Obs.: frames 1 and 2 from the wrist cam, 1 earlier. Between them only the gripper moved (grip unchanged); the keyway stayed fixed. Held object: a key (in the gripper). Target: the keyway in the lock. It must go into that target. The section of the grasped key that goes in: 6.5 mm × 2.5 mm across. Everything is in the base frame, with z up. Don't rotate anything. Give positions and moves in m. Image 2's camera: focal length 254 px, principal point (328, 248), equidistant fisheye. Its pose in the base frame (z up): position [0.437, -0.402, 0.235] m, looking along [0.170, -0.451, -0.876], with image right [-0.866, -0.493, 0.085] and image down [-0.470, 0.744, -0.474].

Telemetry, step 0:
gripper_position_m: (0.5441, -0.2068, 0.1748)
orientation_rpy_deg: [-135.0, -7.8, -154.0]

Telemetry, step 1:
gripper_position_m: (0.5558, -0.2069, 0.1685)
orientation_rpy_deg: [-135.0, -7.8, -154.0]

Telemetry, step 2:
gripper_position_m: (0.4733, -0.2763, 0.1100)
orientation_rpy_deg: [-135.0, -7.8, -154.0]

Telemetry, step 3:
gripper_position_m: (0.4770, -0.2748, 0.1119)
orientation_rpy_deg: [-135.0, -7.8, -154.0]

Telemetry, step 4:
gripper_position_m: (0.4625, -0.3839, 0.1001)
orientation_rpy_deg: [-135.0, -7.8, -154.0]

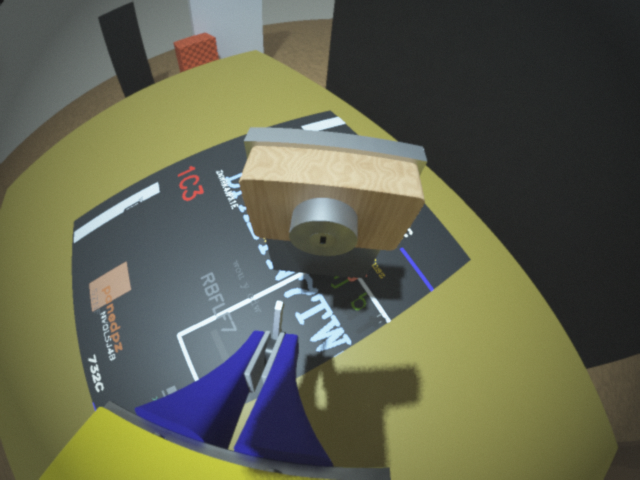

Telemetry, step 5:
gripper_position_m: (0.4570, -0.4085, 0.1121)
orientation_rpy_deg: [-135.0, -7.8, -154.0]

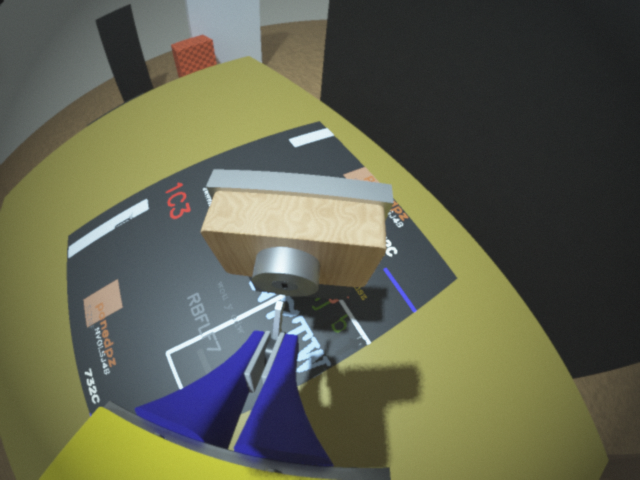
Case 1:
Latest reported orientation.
[-135.0, -7.8, -154.0]
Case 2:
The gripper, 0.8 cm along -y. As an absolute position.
(0.4570, -0.4165, 0.1121)
